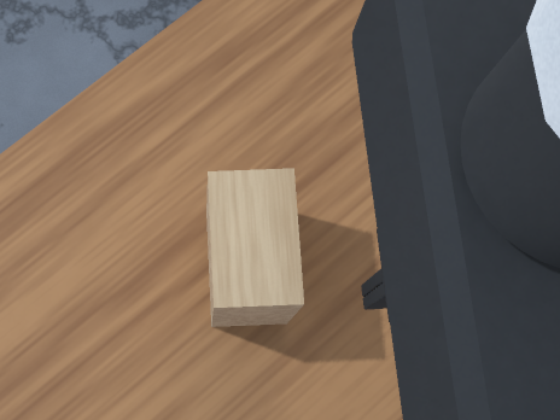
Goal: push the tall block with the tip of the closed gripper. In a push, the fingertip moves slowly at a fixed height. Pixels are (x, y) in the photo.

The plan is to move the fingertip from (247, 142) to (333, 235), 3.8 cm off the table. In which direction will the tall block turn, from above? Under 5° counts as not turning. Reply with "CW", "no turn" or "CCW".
CW
